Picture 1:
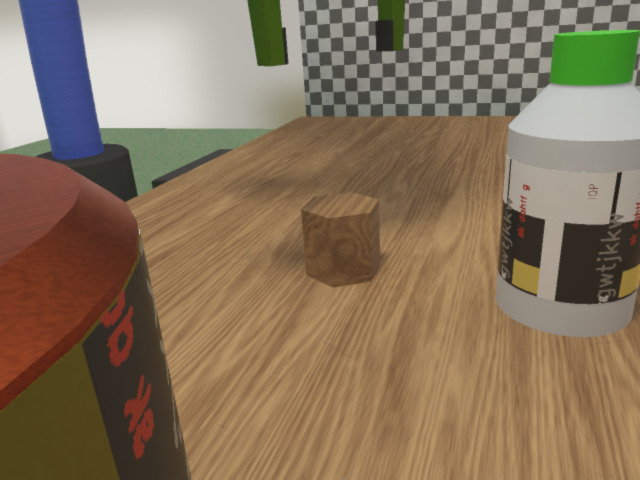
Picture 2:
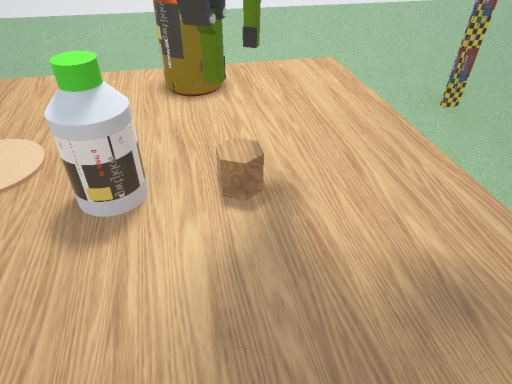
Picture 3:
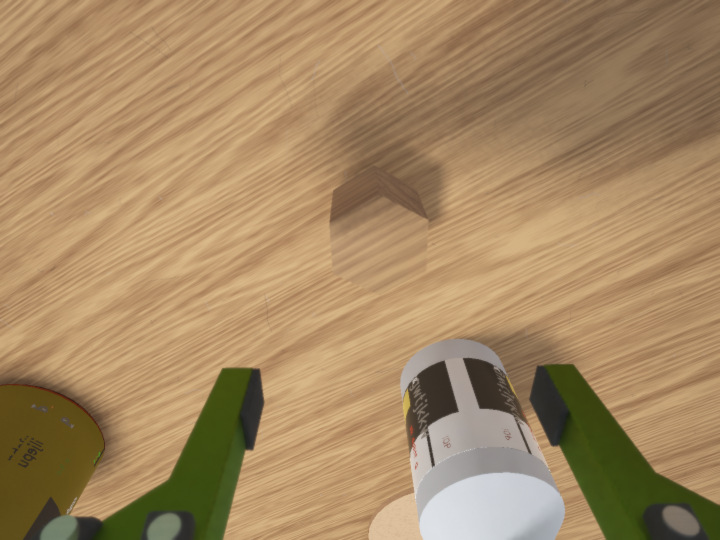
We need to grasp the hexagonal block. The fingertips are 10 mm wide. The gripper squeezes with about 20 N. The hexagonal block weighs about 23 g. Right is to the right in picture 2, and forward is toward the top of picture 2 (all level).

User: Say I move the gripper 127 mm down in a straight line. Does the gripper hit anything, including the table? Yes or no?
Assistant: Yes
